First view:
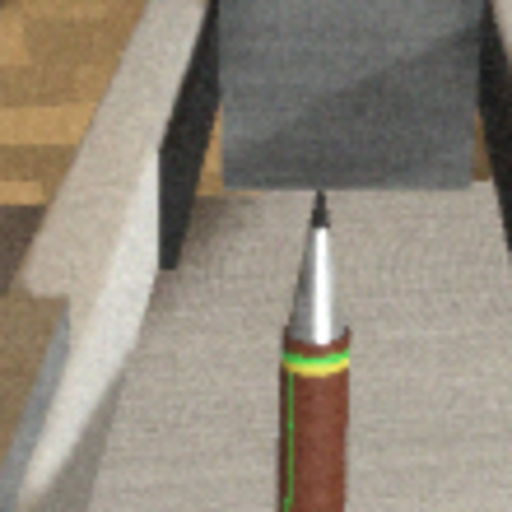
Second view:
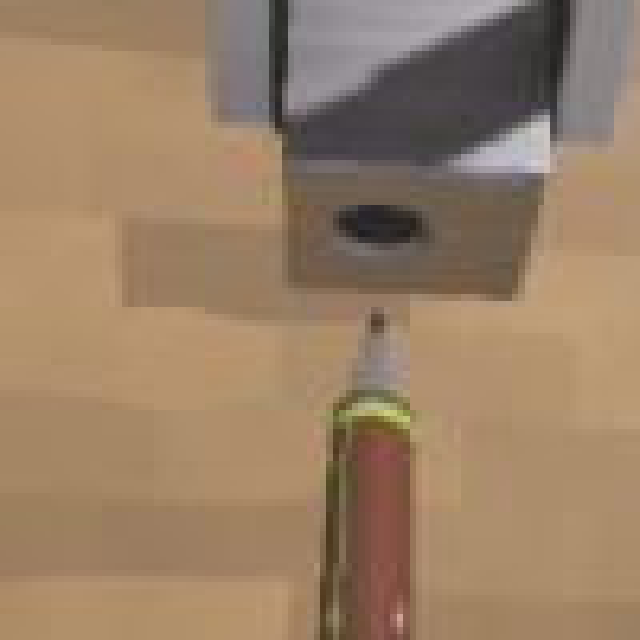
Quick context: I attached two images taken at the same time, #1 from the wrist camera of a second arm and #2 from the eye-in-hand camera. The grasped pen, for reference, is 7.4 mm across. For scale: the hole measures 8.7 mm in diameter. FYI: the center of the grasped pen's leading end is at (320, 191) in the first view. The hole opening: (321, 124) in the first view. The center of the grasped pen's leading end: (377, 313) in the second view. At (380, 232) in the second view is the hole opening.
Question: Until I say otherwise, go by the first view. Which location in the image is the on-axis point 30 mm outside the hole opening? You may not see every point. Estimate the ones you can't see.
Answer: (319, 342)
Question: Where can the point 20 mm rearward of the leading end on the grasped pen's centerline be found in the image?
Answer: (314, 379)
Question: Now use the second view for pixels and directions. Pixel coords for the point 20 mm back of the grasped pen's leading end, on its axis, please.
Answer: (371, 461)
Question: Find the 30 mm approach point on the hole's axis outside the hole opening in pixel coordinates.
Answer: (370, 528)
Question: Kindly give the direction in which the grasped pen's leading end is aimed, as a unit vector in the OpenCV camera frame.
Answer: [-0.03, -0.71, 0.71]
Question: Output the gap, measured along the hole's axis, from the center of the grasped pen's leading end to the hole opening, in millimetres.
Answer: 8.6
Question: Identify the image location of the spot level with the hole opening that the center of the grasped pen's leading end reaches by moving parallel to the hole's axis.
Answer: (379, 231)
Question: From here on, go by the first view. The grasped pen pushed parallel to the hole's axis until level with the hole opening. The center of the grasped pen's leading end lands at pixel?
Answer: (321, 124)
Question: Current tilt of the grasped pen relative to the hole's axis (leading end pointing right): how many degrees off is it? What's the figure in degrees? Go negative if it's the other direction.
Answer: 1
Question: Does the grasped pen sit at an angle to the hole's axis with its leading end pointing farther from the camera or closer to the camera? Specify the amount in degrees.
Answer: 25° farther
